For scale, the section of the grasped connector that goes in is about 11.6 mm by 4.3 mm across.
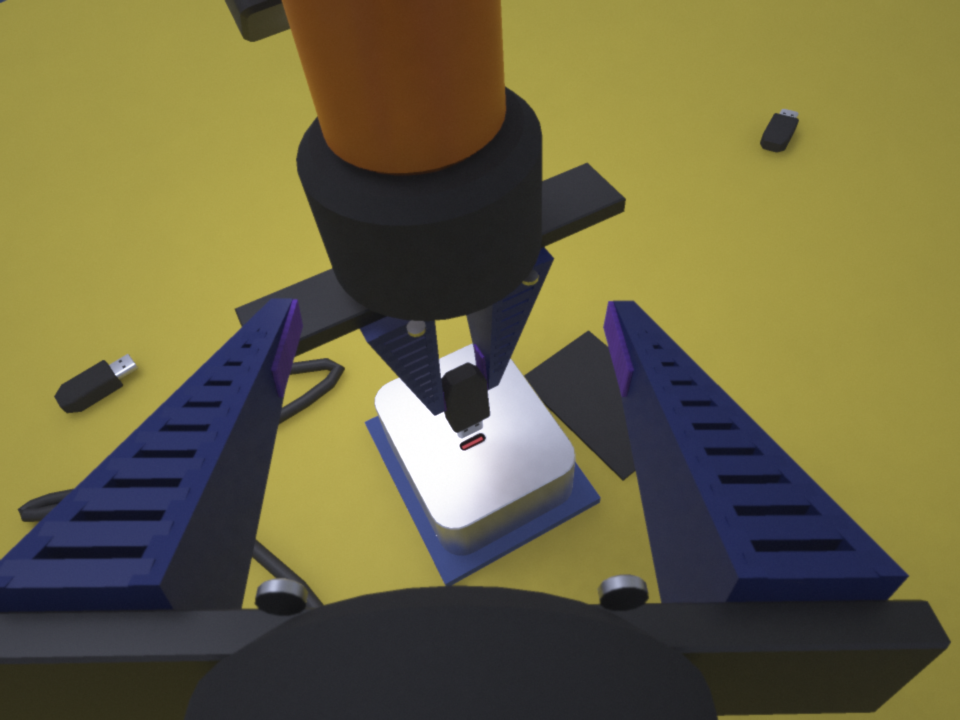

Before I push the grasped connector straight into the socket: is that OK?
Yes. It's lined up and straight, so guide it straight in.

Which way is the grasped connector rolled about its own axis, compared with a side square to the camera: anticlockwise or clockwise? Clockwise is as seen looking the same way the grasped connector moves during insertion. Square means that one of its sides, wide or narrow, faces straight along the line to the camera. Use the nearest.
anticlockwise

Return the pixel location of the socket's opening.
(472, 441)

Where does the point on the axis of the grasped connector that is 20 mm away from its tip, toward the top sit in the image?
(465, 404)

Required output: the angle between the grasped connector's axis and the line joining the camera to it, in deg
30

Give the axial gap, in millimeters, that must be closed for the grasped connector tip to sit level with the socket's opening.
9.8 mm

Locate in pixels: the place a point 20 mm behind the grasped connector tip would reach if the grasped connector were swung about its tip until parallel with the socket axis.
(465, 404)

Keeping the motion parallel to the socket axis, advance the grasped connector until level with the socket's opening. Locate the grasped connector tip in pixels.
(472, 442)
